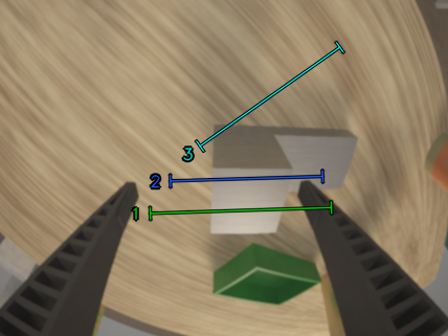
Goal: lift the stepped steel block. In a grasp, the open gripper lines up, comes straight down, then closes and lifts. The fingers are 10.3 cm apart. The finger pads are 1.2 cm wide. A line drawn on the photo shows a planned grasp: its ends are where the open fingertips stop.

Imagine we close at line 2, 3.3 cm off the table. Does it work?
Yes
